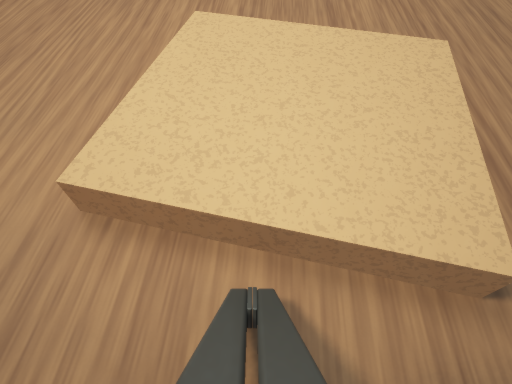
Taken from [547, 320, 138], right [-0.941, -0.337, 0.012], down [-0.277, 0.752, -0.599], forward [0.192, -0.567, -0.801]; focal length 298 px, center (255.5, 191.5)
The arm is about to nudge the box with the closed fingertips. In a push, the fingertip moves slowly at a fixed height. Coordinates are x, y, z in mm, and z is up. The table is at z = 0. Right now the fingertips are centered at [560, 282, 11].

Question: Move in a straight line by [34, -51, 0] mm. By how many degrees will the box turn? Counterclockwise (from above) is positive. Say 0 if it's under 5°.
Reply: -8

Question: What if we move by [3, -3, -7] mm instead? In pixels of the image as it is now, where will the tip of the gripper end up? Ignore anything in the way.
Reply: [248, 293]

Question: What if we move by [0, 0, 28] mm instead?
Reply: [252, 270]
